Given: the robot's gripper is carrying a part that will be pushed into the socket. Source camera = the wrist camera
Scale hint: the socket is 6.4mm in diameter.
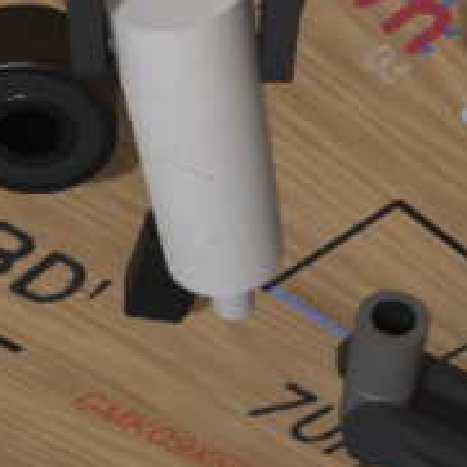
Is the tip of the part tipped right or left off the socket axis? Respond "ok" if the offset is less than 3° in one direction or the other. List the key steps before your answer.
Tip at (235, 304)
30 mm back along its center line: (202, 131)
If it were straight, that would be at (246, 127)
The difference has a component of 42.2 px left
At about 8.93 px/mm, that's 42.2 / 8.93 = 4.7 mm
Its rear end leans asin(4.7 / 30) = 9° that way, so its tip points right
=> Right

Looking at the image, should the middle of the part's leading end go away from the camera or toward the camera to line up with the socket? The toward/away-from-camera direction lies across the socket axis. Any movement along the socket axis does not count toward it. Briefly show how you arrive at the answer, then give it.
Tip at (235, 304), socket at (393, 317)
Gap along the axis ≈ 4.1 mm
Pushed straight in, it lands at (233, 324)
Its miss has a component of 28.8 px toward the camera
Scale that way ≈ 5.69 px/mm
Offset = 28.8 / 5.69 = 5.1 mm
=> Away

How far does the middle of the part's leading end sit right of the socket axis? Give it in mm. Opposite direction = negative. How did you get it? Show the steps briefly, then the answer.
Tip at (235, 304), socket at (393, 317)
Gap along the axis ≈ 4.1 mm
Pushed straight in, it lands at (233, 324)
Its miss has a component of 157.3 px left
Scale that way ≈ 7.4 px/mm
Offset = 157.3 / 7.4 = 21.3 mm
=> -21.3

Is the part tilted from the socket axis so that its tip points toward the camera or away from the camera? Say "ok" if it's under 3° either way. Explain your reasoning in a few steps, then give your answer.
If it were straight, the part would be seen about 41° from end-on
It's seen about 40° from end-on
Its rear end leans 41 - 40 = 1° toward the camera, so its tip points away from the camera
=> ok
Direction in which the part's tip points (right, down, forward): [0.14, 0.52, 0.84]
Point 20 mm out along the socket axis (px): (418, 211)
